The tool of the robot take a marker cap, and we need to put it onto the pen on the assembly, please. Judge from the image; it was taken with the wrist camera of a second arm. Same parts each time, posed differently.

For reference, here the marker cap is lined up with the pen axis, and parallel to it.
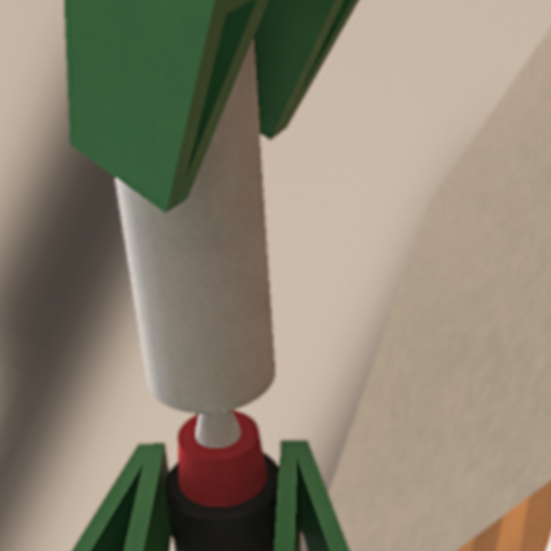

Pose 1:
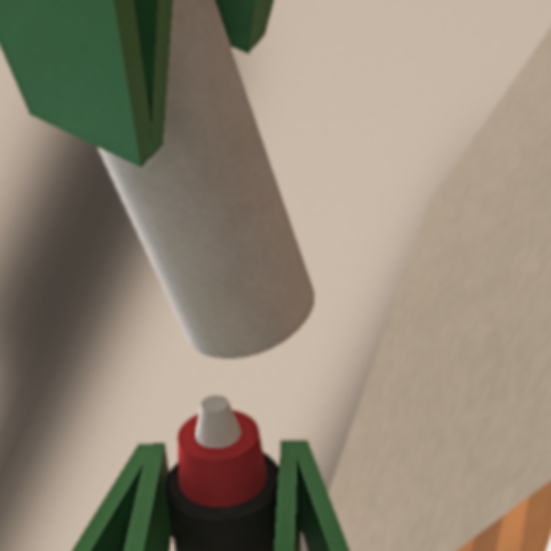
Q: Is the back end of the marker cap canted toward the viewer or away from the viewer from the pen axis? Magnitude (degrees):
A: 6 degrees toward
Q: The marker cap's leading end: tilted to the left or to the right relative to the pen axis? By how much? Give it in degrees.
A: 14 degrees right
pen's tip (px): (214, 403)
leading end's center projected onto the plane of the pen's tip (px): (257, 408)
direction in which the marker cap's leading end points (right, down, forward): [0.28, 0.68, 0.68]

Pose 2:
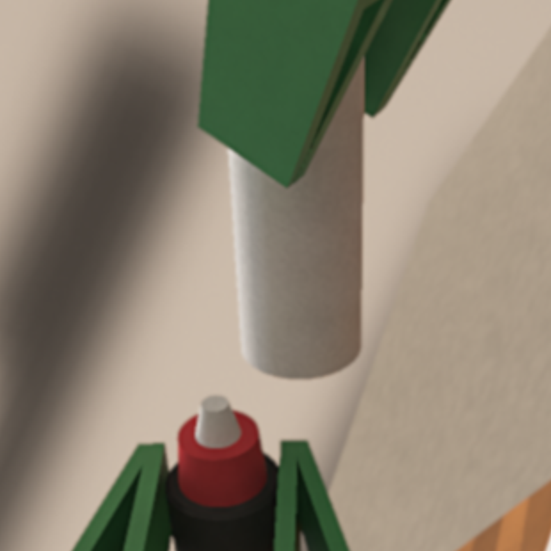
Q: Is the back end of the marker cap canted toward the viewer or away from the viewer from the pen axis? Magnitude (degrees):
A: 2 degrees away
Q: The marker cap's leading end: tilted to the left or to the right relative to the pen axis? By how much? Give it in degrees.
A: 1 degree left
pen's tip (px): (214, 403)
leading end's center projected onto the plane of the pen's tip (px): (301, 354)
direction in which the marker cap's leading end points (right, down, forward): [0.03, 0.81, 0.58]

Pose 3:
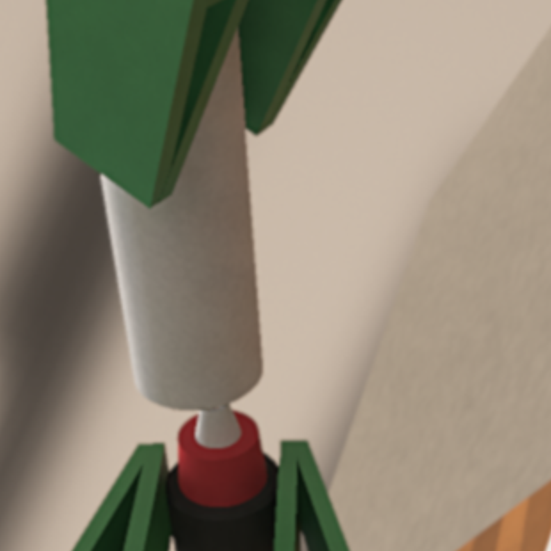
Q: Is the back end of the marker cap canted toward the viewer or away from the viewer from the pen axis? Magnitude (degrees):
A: 0 degrees
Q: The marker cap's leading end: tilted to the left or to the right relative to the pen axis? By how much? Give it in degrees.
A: 0 degrees
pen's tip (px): (214, 403)
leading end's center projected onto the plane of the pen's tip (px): (203, 404)
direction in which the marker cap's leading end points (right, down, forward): [0.05, 0.79, 0.61]

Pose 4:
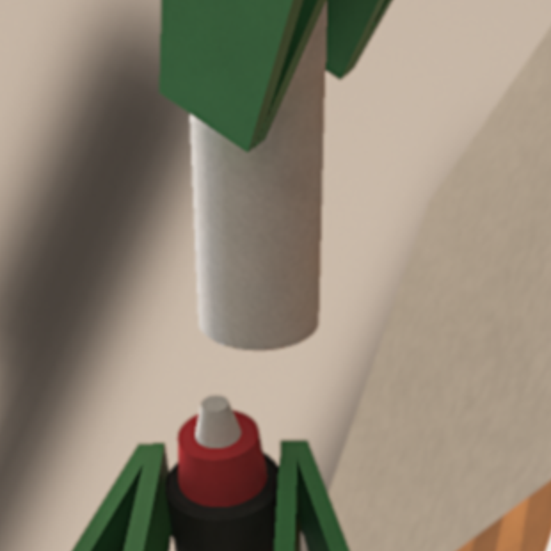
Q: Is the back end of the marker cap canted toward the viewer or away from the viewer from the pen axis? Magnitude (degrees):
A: 5 degrees away
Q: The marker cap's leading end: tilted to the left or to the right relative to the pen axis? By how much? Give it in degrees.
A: 4 degrees left
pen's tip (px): (214, 403)
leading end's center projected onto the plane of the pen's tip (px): (261, 348)
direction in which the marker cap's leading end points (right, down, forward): [-0.01, 0.84, 0.53]

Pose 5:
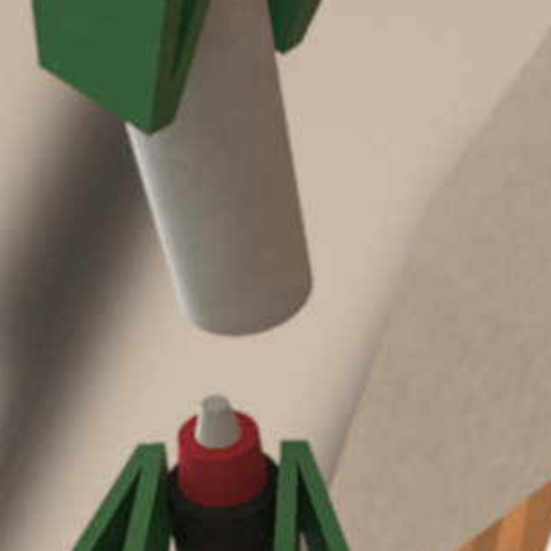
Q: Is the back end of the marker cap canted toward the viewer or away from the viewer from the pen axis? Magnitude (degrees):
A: 11 degrees toward
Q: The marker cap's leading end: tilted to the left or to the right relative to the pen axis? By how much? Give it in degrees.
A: 7 degrees right
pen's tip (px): (214, 403)
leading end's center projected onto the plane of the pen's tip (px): (255, 399)
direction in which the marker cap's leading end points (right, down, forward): [0.14, 0.65, 0.75]

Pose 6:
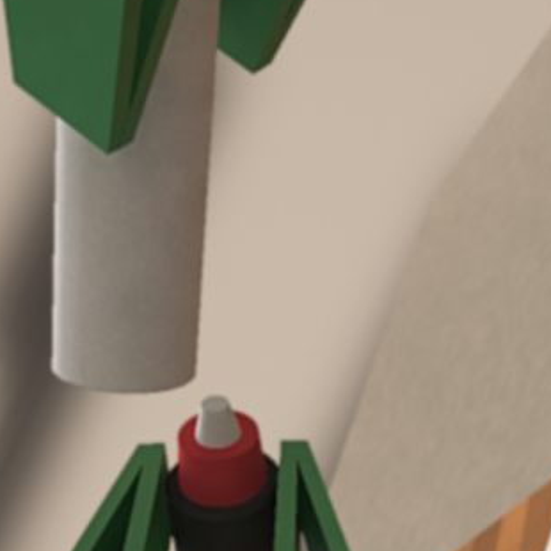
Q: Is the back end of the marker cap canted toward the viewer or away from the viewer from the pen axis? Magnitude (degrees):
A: 17 degrees away
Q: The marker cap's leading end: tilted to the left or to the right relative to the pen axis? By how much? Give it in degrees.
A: 11 degrees left
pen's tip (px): (214, 403)
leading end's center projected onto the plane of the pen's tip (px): (139, 456)
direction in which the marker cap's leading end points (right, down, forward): [-0.09, 0.94, 0.33]

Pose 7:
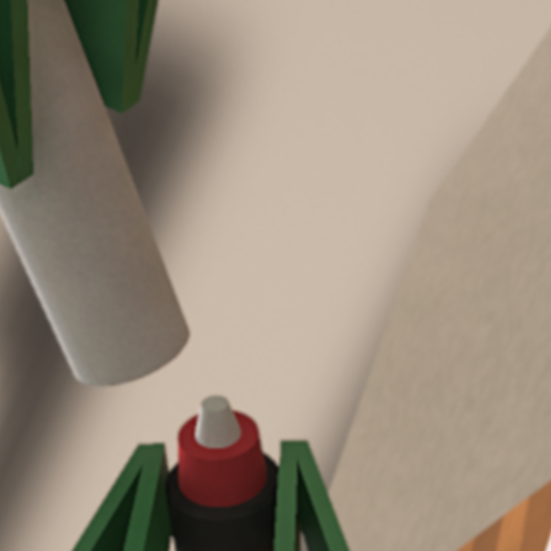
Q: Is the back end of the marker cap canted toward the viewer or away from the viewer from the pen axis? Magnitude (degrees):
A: 6 degrees away
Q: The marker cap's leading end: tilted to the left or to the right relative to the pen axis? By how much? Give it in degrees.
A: 12 degrees right
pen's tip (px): (214, 403)
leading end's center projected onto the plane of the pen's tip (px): (136, 374)
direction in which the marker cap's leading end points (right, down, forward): [0.27, 0.80, 0.53]
